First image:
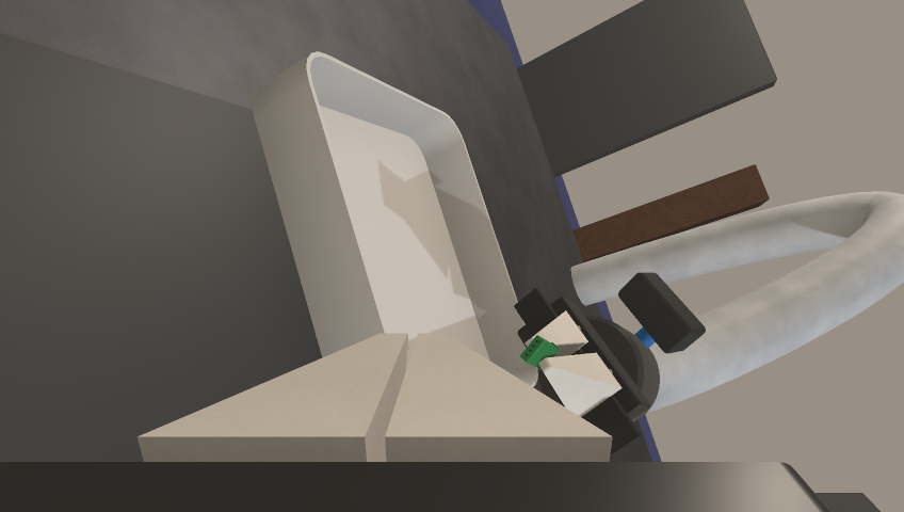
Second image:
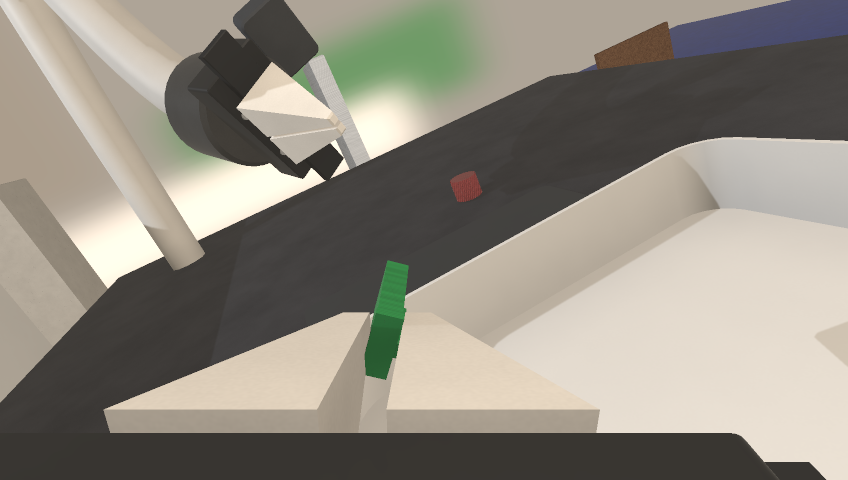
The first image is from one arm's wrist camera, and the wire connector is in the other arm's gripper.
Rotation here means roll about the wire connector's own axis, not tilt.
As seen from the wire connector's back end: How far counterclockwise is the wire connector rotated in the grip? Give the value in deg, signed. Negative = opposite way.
-15
